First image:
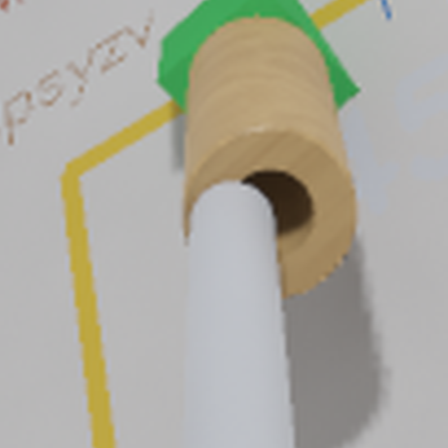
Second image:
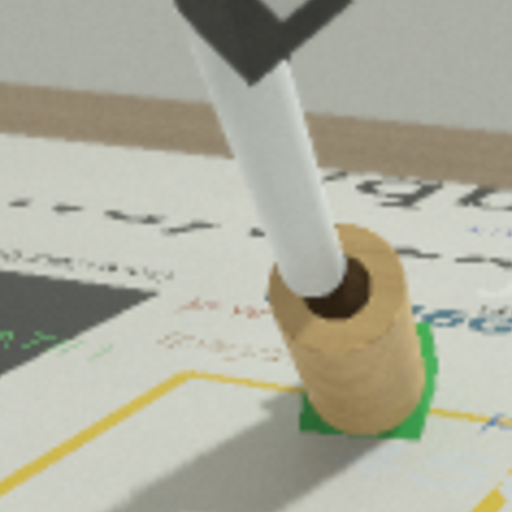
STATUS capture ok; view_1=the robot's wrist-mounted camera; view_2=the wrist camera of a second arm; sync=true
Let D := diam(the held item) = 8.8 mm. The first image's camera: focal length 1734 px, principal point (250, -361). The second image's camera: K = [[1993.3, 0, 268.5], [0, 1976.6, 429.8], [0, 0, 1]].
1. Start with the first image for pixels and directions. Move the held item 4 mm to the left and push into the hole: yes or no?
No. That move goes the wrong way. Shift the held item 4 mm to the right. Then slide it straight in.
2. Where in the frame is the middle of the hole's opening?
(269, 213)
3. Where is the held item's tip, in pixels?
(232, 223)
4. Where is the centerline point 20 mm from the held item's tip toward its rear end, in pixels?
(234, 302)
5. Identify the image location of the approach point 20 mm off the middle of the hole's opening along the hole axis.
(276, 291)
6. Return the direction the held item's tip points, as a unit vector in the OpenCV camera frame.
[-0.02, -0.03, 1.00]
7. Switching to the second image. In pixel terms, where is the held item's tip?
(312, 266)
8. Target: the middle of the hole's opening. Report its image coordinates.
(336, 287)
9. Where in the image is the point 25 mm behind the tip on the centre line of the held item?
(290, 202)
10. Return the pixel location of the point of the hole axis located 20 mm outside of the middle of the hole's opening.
(321, 238)
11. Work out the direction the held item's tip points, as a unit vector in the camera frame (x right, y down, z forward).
[0.13, 0.24, 0.96]
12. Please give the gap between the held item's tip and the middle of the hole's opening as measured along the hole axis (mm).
1
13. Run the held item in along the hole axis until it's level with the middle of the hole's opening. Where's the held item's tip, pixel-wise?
(313, 269)
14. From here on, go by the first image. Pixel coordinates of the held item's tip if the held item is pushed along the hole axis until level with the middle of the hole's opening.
(231, 219)
